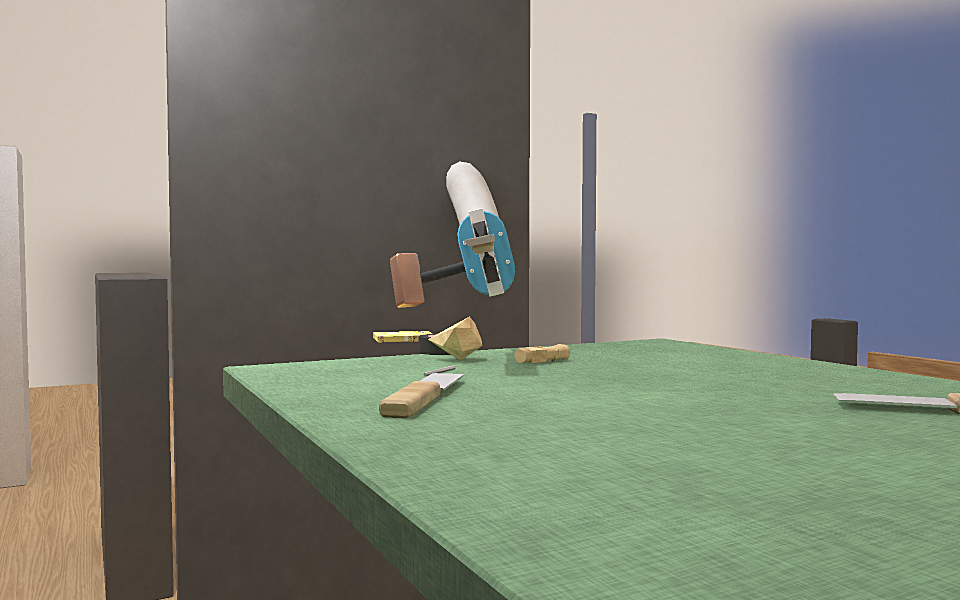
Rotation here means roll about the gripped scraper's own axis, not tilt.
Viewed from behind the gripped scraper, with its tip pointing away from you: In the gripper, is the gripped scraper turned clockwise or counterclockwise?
counterclockwise

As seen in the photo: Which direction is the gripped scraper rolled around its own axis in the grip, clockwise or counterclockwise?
clockwise

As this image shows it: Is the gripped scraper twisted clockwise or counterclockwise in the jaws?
clockwise
